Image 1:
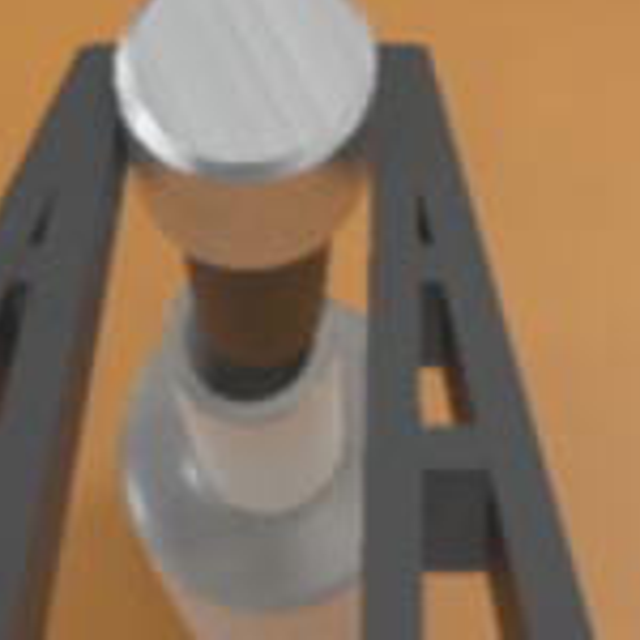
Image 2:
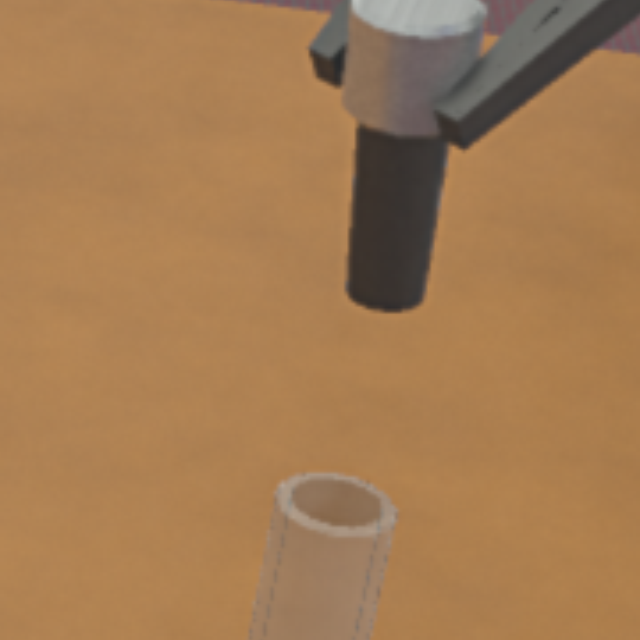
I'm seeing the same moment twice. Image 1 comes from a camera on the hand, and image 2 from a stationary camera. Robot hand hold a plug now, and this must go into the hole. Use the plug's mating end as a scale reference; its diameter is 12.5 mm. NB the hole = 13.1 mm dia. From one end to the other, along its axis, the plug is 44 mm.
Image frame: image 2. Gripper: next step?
Swing the plug's top 4° right and 4° to the far side, pivoting on its lower end. Move the plug 0.6 mm left and 6.0 mm to the near side. Then push it straight in.
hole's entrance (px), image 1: (249, 333)
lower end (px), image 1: (260, 302)
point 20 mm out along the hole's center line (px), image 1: (237, 275)
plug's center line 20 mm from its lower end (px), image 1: (254, 204)
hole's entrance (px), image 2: (336, 502)
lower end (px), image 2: (385, 292)
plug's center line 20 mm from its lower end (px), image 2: (400, 164)
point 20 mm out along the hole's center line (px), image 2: (362, 378)
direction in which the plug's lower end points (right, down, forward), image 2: [-0.03, 0.84, 0.54]
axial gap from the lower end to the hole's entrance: 30.7 mm
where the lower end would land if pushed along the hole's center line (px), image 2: (345, 482)
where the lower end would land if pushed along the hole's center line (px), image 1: (276, 390)
